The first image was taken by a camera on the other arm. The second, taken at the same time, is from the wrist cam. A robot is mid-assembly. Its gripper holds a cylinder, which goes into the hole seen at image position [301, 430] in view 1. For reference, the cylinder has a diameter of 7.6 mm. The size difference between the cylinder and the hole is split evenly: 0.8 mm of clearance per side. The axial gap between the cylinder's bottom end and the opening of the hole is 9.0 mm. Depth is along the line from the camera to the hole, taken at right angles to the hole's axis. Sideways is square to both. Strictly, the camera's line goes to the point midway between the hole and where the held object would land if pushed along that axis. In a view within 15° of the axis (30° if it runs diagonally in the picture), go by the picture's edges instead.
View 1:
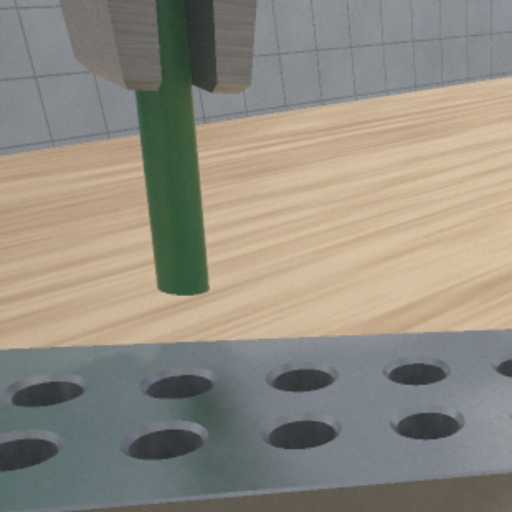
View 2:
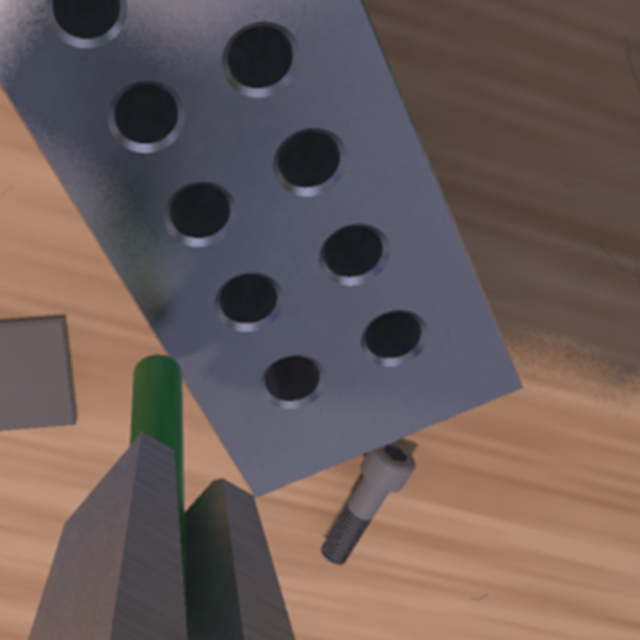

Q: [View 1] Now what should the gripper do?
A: Swing the cylinder's rear end 5 deg to the left, pivoting on its tip. Move the cylinder 12.8 mm to the right and 36.1 mm toward the viewer. Then push it straight in.
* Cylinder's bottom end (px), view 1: (183, 287)
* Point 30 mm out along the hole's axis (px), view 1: (271, 222)
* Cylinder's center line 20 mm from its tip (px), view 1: (170, 160)
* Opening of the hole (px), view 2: (310, 162)
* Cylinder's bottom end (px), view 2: (157, 375)
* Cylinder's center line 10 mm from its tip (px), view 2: (157, 412)
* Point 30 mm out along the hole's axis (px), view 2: (352, 267)
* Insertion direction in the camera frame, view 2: [-0.05, -0.54, 0.84]
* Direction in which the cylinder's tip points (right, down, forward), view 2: [0.03, -0.50, 0.87]
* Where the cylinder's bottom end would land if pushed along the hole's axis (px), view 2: (154, 342)
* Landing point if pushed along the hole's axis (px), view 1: (194, 339)
